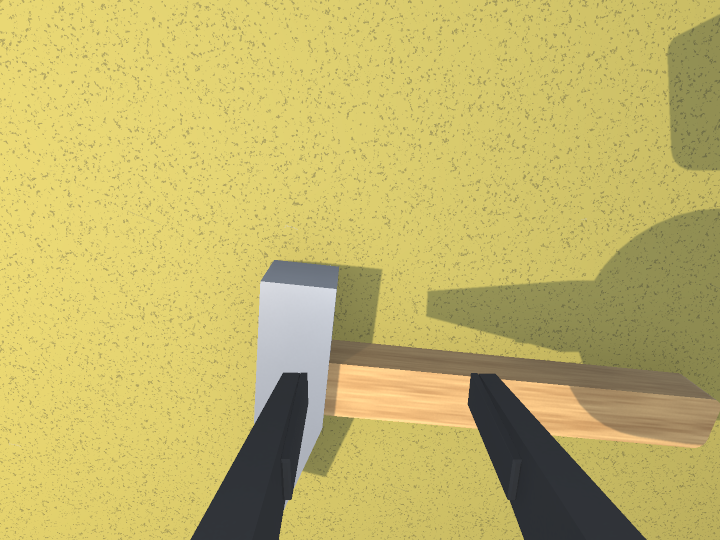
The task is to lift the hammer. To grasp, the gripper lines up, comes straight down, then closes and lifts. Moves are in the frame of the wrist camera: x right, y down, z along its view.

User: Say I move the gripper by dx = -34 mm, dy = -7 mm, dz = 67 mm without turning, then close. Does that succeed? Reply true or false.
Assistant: true

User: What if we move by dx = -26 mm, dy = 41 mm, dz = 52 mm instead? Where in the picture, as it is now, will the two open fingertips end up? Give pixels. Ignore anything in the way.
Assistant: (258, 452) and (370, 452)

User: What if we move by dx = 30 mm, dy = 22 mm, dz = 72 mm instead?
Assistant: (395, 392) and (495, 393)

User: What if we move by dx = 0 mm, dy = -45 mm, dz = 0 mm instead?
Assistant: (308, 227) and (468, 228)
